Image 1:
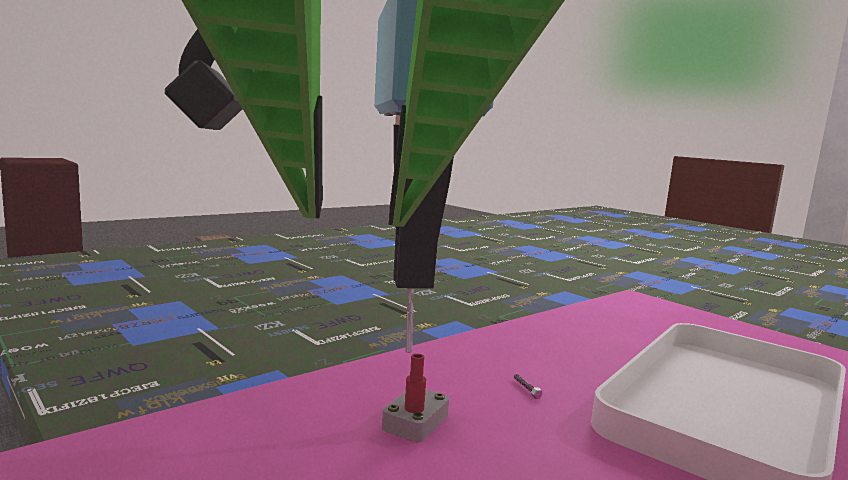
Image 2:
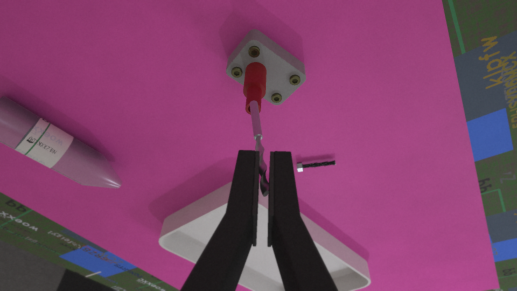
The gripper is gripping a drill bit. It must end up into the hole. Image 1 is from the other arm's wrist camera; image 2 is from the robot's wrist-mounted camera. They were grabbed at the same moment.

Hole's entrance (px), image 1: (417, 356)
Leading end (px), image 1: (408, 352)
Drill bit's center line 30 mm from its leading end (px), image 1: (410, 299)
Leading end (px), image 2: (253, 103)
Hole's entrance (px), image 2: (253, 109)
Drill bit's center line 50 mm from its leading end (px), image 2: (265, 190)
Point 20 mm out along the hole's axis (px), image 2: (250, 138)
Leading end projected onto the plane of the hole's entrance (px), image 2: (253, 100)
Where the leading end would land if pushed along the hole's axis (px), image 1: (408, 355)
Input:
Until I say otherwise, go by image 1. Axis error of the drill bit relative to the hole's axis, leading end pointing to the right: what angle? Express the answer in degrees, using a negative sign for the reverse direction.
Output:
+2
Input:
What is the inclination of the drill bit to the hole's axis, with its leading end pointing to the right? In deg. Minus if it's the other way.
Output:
+2
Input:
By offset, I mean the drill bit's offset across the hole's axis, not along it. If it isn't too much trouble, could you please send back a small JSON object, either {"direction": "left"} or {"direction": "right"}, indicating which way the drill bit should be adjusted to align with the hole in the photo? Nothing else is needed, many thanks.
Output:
{"direction": "right"}
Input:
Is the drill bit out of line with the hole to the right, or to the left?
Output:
left
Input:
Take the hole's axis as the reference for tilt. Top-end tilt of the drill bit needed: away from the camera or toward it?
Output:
The top end needs tilting 7° toward the camera.
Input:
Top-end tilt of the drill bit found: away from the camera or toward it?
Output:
The top end is tilted 7° away from the camera.
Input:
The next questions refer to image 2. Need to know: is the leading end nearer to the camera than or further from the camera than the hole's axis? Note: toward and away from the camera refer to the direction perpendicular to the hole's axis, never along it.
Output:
Nearer
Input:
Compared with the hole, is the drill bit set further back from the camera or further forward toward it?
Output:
Further forward
